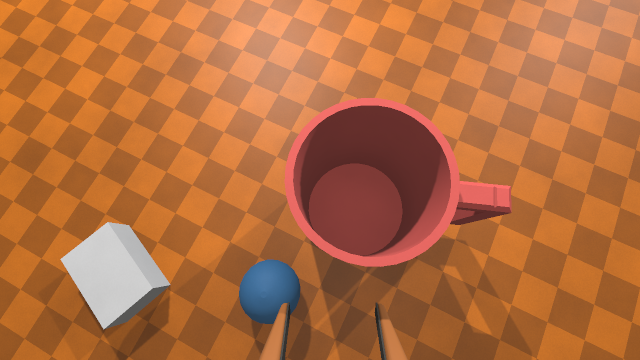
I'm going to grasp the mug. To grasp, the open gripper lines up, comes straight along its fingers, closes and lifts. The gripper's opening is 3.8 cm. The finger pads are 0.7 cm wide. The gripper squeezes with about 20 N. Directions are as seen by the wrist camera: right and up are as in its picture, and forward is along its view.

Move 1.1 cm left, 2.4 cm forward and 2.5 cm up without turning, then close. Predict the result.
A finger hits the mug on the way in.

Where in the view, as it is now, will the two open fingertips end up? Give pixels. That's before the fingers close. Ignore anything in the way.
[273, 240] and [346, 240]

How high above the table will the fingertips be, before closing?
4.7 cm

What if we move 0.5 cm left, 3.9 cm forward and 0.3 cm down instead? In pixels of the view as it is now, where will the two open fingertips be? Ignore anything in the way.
[287, 283] and [353, 283]

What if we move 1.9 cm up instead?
[290, 265] and [375, 265]

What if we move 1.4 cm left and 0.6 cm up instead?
[259, 294] and [344, 294]
